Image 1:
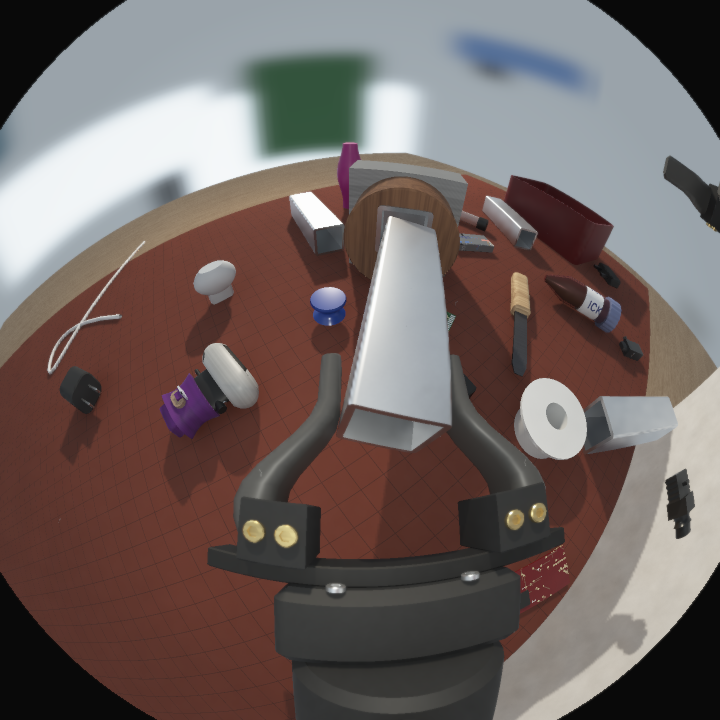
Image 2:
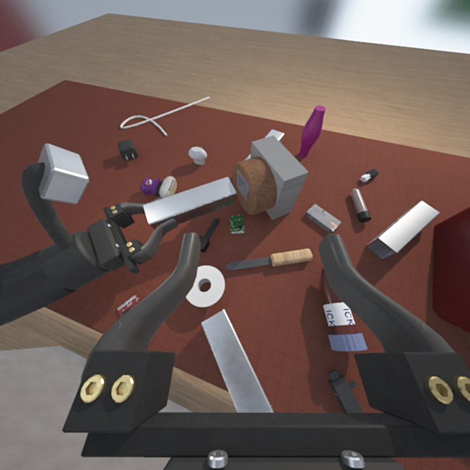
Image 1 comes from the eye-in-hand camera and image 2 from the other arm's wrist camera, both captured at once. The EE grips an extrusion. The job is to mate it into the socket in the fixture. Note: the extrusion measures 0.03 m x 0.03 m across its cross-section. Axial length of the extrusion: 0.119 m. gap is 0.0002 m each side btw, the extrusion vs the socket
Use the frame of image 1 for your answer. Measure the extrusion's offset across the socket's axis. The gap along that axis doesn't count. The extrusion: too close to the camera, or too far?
Too close
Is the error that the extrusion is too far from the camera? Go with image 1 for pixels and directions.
No
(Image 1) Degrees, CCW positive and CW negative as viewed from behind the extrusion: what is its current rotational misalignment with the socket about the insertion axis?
-10°
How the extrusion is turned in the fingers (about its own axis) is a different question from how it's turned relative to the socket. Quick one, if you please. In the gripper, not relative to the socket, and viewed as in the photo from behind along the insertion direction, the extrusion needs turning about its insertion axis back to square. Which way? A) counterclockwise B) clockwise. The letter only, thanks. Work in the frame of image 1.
A
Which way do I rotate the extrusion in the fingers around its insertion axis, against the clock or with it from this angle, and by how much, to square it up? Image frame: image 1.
Against the clock, 10°
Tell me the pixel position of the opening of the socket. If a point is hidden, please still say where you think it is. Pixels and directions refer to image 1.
[403, 233]
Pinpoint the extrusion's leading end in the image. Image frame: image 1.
[405, 243]
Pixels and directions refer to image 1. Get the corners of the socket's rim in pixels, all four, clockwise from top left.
[382, 210], [428, 216], [421, 255], [379, 249]
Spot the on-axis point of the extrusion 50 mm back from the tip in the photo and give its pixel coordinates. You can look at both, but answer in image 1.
[402, 291]
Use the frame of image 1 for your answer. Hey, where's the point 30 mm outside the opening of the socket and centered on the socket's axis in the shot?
[401, 254]
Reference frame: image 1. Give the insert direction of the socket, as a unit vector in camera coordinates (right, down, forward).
[0.17, -0.77, 0.61]
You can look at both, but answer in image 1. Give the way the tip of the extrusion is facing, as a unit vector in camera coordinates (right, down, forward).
[0.17, -0.77, 0.61]
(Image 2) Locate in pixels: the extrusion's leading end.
[231, 190]
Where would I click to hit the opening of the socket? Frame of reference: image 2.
[242, 186]
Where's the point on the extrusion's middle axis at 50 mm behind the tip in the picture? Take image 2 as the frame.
[199, 201]
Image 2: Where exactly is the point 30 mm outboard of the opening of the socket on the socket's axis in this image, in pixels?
[224, 192]
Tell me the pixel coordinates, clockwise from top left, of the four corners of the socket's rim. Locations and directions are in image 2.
[237, 172], [247, 186], [246, 200], [237, 186]
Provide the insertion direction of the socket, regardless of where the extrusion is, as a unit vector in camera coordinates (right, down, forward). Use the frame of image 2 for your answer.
[0.90, -0.37, 0.22]
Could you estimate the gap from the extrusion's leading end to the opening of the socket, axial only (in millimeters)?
19 mm
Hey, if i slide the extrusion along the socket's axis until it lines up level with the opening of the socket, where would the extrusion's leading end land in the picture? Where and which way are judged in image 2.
[242, 186]
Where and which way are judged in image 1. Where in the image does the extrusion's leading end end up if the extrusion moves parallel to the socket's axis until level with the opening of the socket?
[406, 230]
